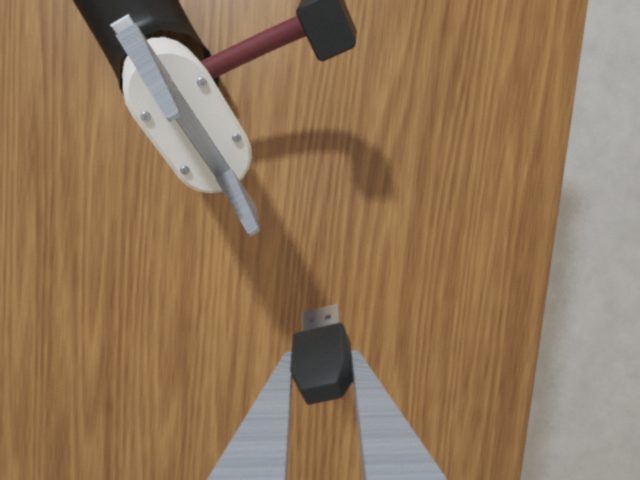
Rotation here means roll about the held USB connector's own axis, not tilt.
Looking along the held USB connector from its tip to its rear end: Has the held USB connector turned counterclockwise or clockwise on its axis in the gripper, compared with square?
clockwise

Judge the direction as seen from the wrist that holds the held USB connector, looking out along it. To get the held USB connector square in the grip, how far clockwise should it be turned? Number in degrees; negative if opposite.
+17

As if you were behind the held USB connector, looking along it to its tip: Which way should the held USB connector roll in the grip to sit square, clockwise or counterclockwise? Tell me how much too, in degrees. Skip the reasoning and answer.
clockwise, 17 degrees

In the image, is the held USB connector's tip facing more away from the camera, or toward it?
away
